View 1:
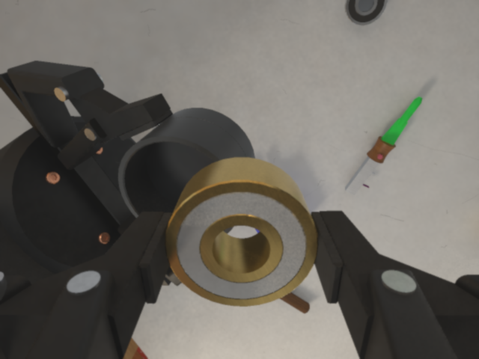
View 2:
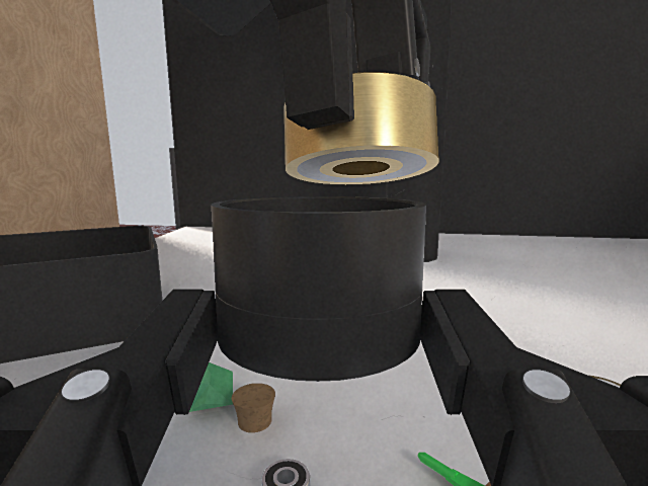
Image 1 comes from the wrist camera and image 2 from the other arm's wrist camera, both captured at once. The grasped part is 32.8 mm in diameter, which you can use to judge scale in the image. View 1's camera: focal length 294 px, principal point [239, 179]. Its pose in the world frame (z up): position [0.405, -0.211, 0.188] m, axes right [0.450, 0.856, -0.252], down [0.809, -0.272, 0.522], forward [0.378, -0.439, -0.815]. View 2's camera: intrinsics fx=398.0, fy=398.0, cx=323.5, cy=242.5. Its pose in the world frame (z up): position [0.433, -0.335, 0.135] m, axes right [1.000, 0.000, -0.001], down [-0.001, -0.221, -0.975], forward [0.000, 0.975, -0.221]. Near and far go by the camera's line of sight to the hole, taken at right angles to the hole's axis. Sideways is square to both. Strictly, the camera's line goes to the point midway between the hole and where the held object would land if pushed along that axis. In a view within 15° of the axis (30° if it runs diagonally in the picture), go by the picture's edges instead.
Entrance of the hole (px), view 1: [177, 196]
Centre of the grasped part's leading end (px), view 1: [241, 217]
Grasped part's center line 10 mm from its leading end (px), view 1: [241, 240]
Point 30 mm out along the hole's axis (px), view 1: [120, 279]
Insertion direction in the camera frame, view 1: [0.21, -0.51, 0.83]
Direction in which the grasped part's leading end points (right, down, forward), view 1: [0.01, -0.40, 0.92]
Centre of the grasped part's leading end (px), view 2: [360, 168]
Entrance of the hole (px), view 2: [319, 202]
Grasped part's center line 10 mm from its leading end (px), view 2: [359, 123]
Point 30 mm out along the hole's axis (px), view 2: [318, 18]
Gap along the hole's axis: 6.1 mm
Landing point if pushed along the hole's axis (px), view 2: [360, 196]
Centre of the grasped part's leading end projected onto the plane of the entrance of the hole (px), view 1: [246, 204]

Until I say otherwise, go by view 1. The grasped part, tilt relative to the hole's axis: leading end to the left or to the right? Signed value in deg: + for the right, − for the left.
-7

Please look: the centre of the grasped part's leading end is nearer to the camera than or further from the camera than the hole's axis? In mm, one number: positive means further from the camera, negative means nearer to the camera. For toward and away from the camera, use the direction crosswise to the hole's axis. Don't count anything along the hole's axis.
-8.6

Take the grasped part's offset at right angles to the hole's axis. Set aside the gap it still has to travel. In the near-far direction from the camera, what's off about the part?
It's too near the camera.

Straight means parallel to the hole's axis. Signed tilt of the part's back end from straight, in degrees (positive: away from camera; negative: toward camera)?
-12°

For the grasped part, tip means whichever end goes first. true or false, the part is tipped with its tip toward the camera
false

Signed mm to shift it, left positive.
18.0 mm

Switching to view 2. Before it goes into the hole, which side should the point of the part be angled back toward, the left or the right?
It should be angled back toward the left.
